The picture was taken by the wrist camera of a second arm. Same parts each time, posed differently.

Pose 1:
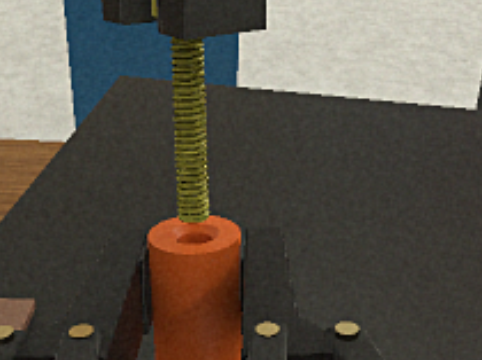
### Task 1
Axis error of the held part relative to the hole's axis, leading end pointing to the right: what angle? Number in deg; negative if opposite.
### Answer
0

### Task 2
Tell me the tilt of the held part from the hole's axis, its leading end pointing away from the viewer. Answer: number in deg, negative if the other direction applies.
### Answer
0
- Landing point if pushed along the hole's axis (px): (194, 233)
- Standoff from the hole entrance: 4 mm

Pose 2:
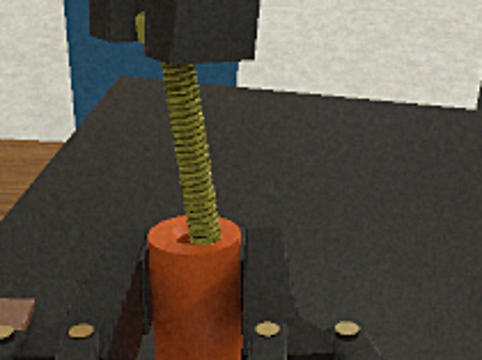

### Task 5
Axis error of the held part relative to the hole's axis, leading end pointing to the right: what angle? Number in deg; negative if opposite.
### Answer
+7

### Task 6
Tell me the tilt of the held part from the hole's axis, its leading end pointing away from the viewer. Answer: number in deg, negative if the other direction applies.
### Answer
+1
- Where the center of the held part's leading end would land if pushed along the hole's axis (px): (206, 241)
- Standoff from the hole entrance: 1 mm

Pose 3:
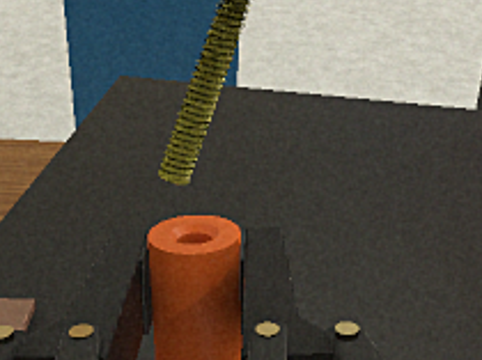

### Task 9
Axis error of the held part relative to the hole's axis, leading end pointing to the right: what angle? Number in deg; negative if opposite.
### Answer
-21

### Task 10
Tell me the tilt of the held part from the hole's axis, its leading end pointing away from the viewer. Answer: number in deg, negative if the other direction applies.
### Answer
-1
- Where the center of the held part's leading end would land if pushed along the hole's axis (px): (175, 239)
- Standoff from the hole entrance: 16 mm

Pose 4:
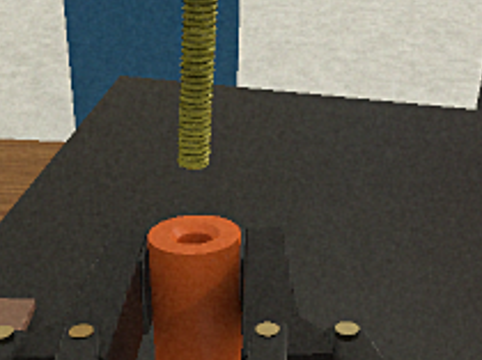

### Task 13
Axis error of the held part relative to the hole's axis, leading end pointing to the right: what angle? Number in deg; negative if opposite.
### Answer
-4

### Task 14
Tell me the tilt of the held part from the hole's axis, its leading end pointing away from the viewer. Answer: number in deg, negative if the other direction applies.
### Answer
+9
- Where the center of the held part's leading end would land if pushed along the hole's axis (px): (195, 226)
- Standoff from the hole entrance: 17 mm

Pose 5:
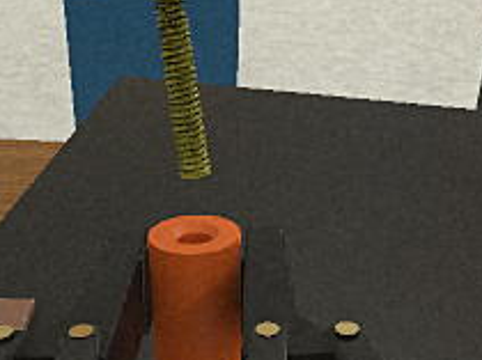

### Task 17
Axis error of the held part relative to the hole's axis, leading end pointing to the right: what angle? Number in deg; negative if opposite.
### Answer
+6

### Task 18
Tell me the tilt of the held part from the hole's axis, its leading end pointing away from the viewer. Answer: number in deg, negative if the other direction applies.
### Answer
-3
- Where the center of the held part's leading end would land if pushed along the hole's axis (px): (197, 224)
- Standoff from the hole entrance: 14 mm

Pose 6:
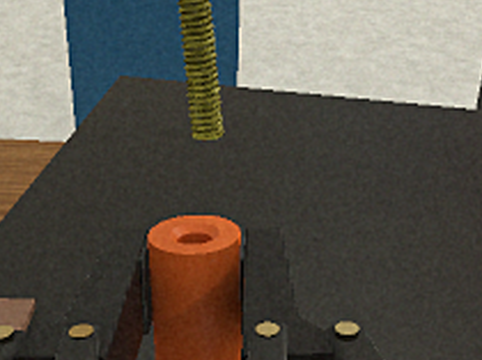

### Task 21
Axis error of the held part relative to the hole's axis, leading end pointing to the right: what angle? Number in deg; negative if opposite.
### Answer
+4

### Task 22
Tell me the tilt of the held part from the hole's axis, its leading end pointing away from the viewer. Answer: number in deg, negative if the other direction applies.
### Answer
+2
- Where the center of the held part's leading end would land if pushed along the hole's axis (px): (210, 228)
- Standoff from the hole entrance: 25 mm
